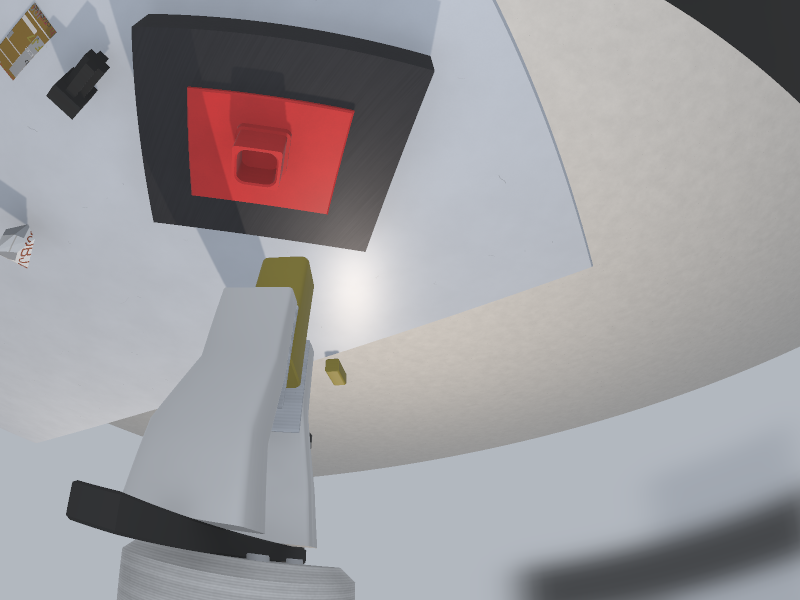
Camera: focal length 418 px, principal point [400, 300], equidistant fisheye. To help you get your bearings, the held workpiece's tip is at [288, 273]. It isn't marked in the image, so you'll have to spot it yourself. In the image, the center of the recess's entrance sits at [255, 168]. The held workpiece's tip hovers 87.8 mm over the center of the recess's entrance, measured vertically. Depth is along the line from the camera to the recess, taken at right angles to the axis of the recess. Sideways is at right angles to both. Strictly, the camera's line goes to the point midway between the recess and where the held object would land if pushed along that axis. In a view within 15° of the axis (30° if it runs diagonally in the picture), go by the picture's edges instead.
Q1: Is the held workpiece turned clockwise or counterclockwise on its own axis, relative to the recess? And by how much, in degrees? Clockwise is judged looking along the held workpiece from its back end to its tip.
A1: Counterclockwise, 17°

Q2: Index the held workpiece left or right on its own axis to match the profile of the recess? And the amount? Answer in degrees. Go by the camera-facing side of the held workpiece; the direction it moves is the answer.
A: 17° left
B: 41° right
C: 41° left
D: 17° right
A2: D

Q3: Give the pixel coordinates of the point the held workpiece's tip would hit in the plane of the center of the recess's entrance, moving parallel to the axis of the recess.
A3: [312, 137]

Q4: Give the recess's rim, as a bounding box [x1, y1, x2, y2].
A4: [235, 149, 277, 187]

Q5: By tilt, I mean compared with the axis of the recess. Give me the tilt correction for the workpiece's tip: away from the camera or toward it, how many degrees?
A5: Toward the camera, 8°

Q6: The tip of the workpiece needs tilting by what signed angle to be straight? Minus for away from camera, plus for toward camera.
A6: +8°

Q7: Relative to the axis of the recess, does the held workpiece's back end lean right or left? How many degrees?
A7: Left, 4°

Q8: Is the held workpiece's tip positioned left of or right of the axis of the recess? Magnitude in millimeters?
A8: Right, 24.8 mm

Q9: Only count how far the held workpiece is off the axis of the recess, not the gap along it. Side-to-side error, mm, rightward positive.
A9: 24.8 mm

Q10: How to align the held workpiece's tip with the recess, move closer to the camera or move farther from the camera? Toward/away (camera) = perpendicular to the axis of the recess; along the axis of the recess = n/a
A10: Farther

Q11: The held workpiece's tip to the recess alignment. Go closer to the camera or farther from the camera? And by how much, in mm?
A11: Farther, 29.0 mm

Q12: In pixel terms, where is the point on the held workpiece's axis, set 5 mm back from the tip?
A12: [286, 283]

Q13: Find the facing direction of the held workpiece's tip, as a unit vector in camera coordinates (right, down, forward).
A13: [-0.03, -0.73, 0.68]
